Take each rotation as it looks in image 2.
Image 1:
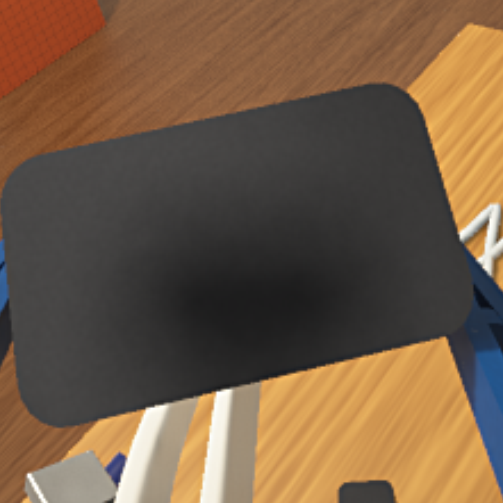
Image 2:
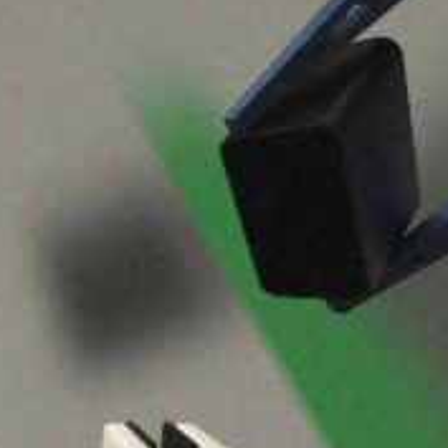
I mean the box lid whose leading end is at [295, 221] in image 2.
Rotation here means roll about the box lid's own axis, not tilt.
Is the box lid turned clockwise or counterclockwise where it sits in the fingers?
Clockwise
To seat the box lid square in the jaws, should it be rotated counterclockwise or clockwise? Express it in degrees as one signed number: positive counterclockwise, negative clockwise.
14
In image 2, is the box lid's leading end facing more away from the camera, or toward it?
Toward
